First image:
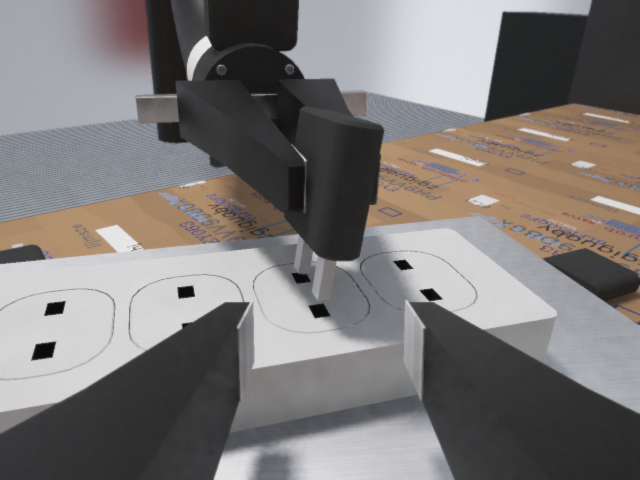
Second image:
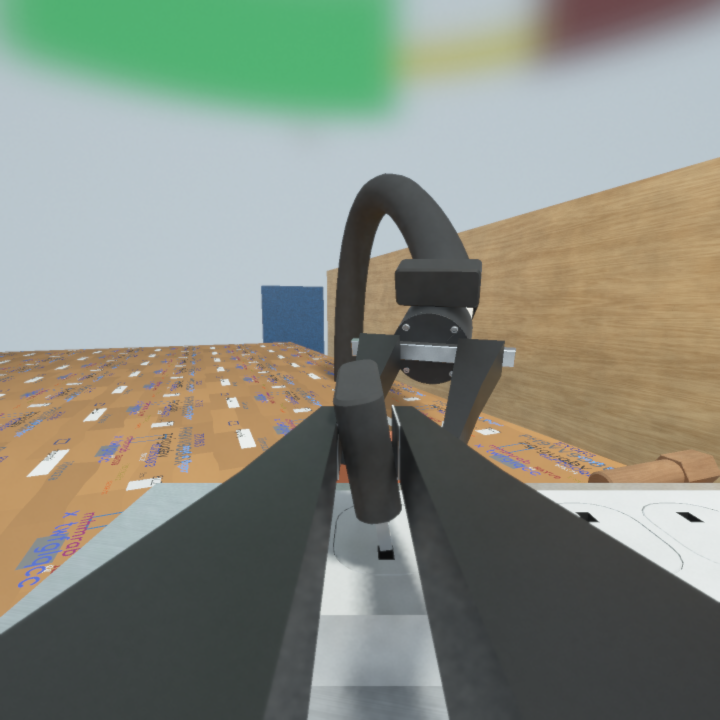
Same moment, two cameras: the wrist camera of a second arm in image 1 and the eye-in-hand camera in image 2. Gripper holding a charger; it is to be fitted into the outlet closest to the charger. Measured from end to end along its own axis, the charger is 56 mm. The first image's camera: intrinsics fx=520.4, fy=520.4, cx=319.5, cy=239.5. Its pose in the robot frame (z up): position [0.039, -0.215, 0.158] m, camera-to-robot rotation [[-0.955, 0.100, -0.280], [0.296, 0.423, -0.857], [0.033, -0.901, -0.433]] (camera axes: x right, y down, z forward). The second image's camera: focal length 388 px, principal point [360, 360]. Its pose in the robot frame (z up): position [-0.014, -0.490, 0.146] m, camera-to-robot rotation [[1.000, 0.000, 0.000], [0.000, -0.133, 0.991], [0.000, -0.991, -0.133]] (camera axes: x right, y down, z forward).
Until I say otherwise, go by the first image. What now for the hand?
Tilt the charger's back end 8° left and 9° toward the camera, pivoting on its tip. Then guide it straight in.
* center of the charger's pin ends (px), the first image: [310, 283]
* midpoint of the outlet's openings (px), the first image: [309, 293]
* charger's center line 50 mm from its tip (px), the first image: [335, 134]
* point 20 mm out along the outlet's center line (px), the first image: [311, 240]
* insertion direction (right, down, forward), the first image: [-0.03, 0.90, 0.43]
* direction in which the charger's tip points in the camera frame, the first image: [-0.16, 0.95, 0.28]
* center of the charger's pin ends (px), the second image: [383, 523]
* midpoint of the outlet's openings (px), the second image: [383, 533]
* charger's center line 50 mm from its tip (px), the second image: [360, 393]
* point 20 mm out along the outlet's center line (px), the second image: [384, 480]
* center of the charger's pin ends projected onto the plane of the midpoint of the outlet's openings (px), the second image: [383, 533]
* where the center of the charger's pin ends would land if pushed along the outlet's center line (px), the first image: [309, 293]
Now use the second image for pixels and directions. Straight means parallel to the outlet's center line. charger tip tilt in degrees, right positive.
9
